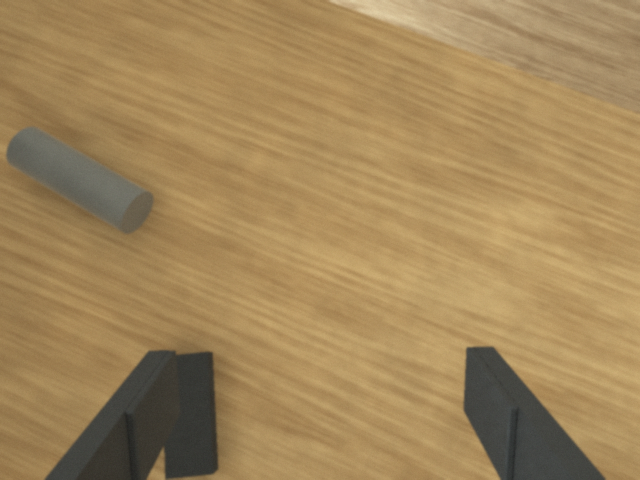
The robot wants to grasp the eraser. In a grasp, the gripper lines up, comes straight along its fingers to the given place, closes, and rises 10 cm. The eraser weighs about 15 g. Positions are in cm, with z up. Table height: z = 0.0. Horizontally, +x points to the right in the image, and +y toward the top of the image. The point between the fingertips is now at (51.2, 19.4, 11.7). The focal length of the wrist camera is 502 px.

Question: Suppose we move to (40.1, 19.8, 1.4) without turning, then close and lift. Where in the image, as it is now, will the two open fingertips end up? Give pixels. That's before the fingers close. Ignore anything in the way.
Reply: (20, 366) and (196, 364)

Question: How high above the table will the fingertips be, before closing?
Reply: 1.4 cm

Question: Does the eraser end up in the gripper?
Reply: No
